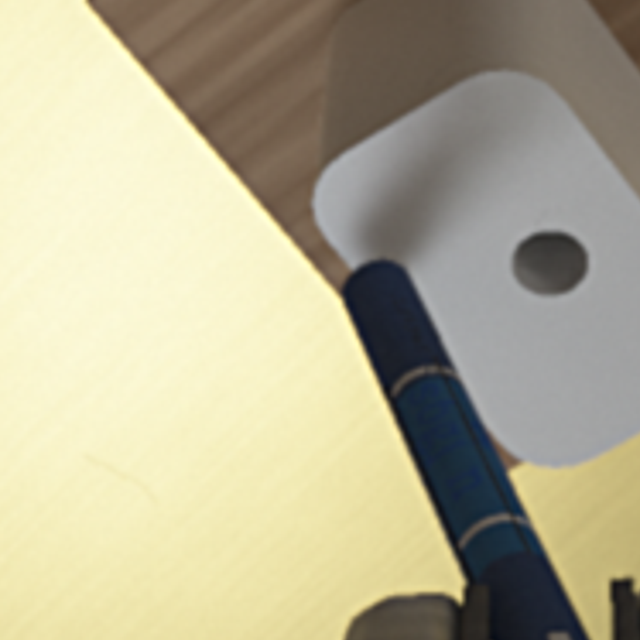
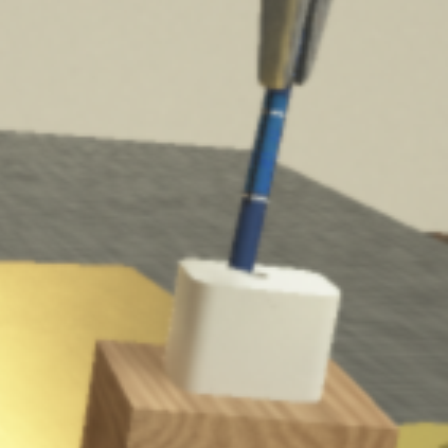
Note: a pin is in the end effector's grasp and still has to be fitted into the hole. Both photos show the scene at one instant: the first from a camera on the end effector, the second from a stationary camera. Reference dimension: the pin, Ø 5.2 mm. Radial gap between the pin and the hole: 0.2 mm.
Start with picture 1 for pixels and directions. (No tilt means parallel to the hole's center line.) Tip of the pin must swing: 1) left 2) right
2

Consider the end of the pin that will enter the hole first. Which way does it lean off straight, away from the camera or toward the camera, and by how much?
Away from the camera, 2°

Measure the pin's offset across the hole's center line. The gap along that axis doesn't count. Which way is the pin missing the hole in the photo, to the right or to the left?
It's missing it to the left.
